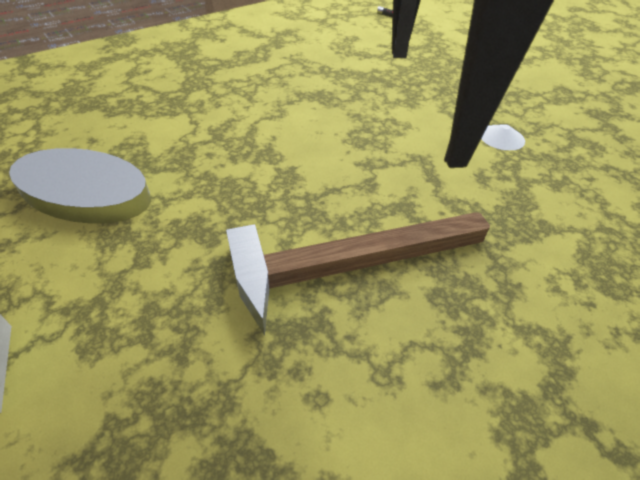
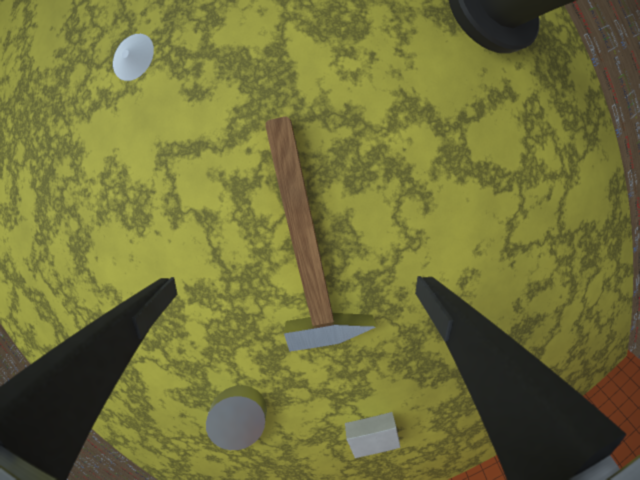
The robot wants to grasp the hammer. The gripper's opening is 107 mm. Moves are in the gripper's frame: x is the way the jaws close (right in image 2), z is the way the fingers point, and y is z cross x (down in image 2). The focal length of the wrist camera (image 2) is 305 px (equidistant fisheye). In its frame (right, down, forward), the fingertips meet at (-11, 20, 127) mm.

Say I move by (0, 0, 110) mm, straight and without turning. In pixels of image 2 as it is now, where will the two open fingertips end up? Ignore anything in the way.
(234, 223) and (372, 221)

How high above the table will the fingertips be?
17 mm

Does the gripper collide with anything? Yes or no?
No

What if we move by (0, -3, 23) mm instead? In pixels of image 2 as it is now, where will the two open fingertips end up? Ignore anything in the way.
(193, 260) and (402, 259)

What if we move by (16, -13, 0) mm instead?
(204, 259) and (452, 256)

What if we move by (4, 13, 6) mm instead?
(194, 305) and (417, 303)

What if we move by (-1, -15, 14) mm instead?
(181, 243) and (408, 241)
